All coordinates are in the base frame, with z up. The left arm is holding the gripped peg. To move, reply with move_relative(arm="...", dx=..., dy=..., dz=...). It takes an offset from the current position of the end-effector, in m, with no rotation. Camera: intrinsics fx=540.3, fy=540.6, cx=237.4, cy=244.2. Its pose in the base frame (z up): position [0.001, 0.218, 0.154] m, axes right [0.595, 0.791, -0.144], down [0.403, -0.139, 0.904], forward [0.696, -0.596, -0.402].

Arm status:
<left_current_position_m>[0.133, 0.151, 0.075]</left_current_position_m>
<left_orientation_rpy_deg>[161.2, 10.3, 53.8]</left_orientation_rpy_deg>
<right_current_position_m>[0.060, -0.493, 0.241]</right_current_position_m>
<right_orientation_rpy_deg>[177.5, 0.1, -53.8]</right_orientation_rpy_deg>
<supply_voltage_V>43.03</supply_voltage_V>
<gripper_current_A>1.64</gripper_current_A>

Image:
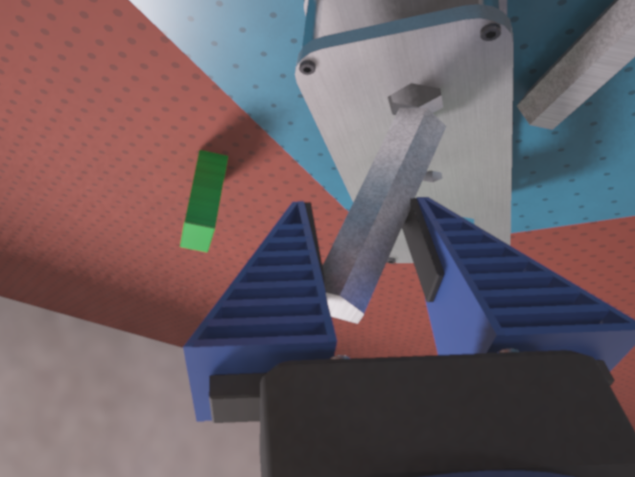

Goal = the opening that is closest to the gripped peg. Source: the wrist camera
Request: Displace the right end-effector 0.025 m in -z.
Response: move_relative(arm="right", dx=0.000, dy=0.000, dz=-0.025)

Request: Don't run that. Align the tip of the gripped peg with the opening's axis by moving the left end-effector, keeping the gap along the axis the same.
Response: move_relative(arm="left", dx=-0.005, dy=0.001, dz=0.000)
